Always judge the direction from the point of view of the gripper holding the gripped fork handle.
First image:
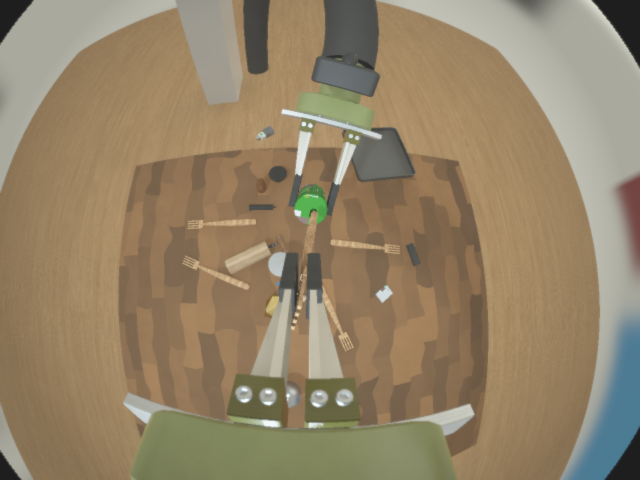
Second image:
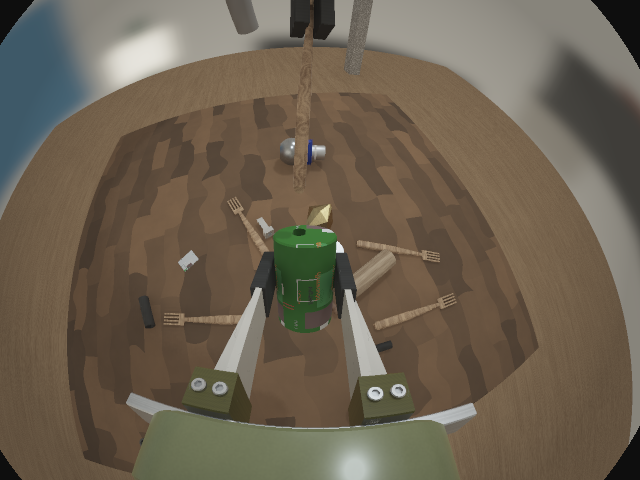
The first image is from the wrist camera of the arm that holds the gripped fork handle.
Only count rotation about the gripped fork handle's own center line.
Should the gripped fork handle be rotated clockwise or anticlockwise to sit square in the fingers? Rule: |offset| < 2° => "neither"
anticlockwise
